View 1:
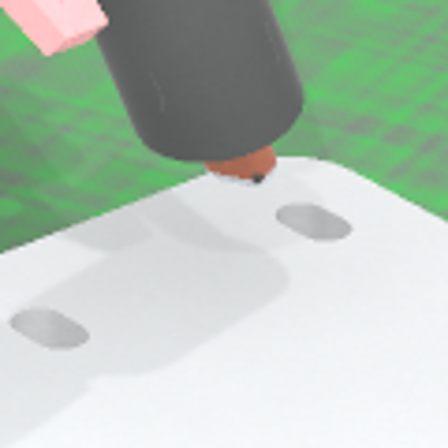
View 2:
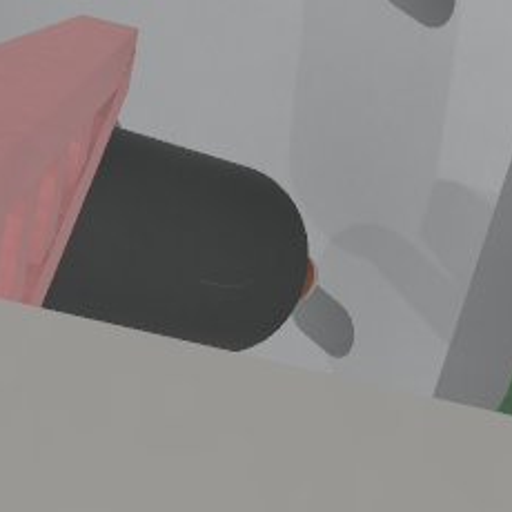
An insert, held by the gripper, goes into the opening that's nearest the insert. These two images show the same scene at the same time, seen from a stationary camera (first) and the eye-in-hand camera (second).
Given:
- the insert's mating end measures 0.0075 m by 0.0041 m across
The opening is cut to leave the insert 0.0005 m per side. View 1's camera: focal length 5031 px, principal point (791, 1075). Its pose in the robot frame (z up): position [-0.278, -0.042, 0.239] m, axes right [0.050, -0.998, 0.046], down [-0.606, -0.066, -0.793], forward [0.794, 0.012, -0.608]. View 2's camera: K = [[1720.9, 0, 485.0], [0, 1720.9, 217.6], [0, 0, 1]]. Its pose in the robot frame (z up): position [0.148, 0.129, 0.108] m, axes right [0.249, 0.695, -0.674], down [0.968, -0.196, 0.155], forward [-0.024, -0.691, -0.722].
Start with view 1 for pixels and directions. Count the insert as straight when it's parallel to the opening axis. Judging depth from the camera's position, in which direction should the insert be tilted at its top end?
Away from the camera's position
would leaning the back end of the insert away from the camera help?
yes
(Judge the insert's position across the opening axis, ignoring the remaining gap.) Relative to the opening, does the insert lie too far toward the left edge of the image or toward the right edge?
It lies too far toward the left edge.
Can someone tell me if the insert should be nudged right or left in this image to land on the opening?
It should be nudged right.
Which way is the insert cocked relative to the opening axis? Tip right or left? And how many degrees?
16° right
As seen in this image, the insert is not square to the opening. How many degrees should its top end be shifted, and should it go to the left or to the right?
16 degrees, to the right
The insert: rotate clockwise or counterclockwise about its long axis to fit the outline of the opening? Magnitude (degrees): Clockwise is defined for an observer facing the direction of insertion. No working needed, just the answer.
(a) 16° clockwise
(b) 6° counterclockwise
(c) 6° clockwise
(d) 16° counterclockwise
a
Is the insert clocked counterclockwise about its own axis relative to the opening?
yes
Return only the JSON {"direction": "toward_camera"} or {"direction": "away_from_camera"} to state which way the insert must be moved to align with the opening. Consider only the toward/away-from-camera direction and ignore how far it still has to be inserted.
{"direction": "away_from_camera"}
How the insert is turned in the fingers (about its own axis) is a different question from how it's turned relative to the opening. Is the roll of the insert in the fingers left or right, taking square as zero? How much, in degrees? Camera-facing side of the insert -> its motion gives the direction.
15° right
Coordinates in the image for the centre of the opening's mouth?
(313, 222)
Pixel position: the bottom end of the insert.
(243, 169)
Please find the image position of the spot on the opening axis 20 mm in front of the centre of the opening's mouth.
(311, 28)
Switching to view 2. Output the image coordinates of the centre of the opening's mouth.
(321, 318)
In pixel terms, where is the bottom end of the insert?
(286, 272)
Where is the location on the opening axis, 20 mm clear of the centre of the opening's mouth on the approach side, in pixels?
(132, 368)
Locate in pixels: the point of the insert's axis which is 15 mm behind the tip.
(161, 243)
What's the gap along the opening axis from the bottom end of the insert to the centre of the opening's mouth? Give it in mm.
7.4 mm
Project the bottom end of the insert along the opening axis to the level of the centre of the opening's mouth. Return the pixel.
(352, 257)
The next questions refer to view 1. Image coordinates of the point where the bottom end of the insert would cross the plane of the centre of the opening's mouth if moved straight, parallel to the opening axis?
(245, 239)
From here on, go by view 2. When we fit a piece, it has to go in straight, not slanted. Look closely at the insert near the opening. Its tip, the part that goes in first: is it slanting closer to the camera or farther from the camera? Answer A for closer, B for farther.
B
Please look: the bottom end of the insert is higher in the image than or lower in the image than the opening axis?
higher
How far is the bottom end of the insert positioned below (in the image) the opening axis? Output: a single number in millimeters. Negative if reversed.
-4.4
